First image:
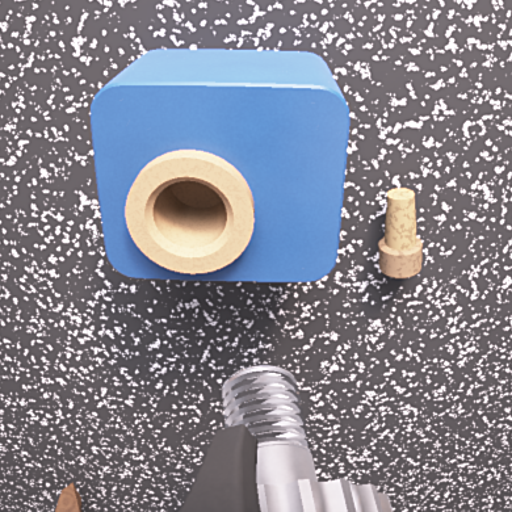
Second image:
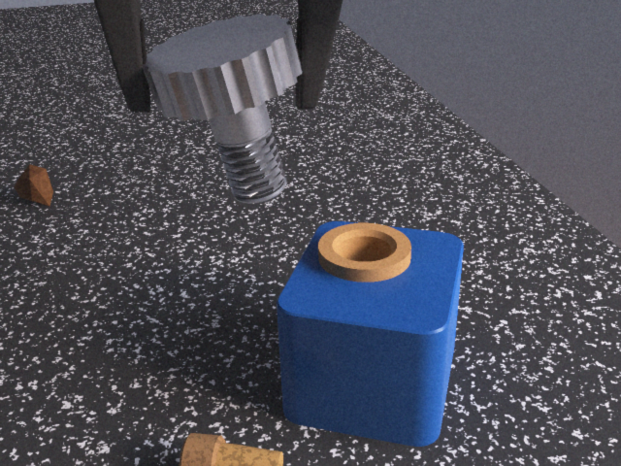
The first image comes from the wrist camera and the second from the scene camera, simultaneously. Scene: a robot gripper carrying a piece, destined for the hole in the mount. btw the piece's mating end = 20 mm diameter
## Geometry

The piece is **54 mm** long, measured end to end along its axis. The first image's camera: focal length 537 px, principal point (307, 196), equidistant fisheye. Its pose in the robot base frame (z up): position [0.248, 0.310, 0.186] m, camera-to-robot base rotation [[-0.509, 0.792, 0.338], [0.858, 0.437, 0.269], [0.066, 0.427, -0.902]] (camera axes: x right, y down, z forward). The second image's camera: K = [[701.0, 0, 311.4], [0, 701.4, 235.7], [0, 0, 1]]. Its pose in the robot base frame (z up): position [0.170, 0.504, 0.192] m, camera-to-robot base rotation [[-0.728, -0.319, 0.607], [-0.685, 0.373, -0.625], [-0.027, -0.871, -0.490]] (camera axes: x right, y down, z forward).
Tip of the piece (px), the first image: (259, 386)
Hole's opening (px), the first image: (188, 218)
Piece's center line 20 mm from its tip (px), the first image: (269, 452)
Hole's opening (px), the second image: (364, 244)
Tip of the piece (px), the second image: (260, 189)
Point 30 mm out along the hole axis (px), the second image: (365, 173)
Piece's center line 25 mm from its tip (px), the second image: (241, 125)
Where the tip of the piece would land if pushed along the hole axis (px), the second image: (265, 260)
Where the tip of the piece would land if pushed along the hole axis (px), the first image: (259, 317)

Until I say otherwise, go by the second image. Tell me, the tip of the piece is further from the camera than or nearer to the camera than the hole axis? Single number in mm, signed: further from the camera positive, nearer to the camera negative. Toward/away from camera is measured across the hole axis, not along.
-9.6

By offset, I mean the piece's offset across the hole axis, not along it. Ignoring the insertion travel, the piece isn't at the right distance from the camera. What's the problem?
It's too close to the camera.

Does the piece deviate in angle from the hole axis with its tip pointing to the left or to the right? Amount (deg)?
11° right

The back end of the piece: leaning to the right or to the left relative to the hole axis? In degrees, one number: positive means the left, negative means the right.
11

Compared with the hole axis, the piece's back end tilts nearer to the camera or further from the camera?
Nearer

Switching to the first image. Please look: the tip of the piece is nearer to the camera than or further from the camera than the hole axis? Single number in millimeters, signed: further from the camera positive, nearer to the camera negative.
30.8
